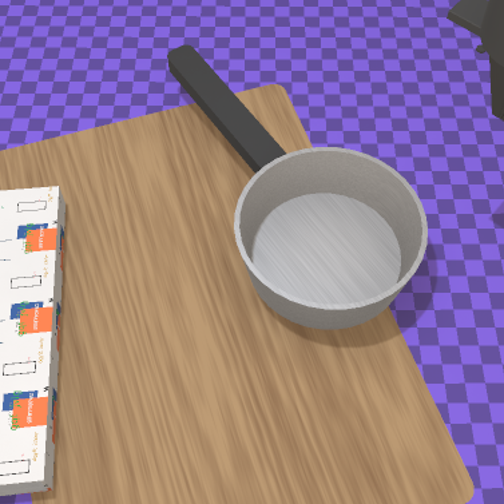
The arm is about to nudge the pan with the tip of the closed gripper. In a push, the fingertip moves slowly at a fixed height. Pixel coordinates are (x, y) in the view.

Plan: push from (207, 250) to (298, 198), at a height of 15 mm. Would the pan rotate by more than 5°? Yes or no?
Yes
